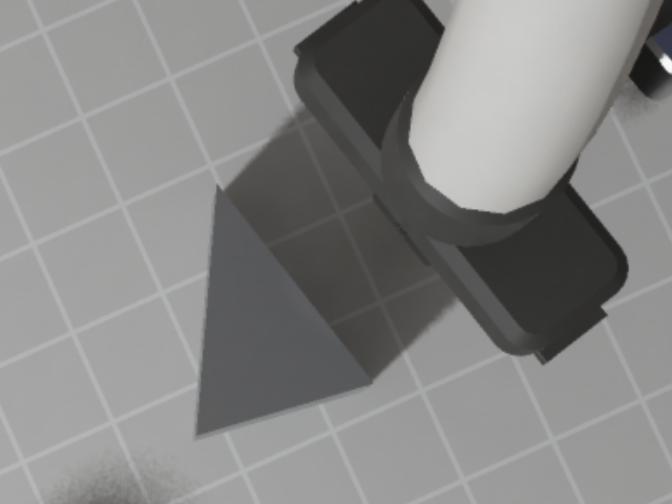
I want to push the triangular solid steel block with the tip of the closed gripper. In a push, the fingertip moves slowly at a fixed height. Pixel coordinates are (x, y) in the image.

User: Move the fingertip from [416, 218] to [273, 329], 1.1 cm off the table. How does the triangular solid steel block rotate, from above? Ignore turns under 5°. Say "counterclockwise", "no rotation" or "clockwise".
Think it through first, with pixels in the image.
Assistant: In the image, it goes mostly left.
The center of mass is at [258, 339].
The push's line passes through the center of mass.
Pushing left, through the center of mass, slides it with almost no turn.
Answer: no rotation
